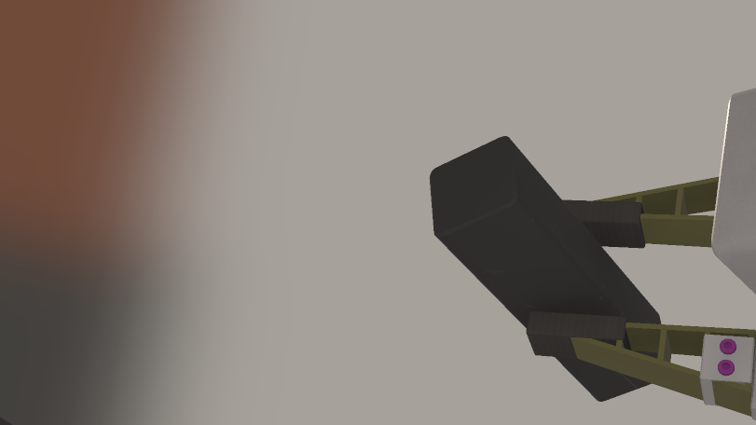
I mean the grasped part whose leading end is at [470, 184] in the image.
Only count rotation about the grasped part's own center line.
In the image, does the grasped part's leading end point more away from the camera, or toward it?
toward
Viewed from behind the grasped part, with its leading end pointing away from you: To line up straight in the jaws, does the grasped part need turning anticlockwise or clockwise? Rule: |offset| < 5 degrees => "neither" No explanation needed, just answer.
anticlockwise
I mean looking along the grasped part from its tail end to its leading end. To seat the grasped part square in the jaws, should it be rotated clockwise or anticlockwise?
anticlockwise
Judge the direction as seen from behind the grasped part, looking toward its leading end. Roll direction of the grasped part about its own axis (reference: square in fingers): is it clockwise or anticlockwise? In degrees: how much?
clockwise, 18 degrees
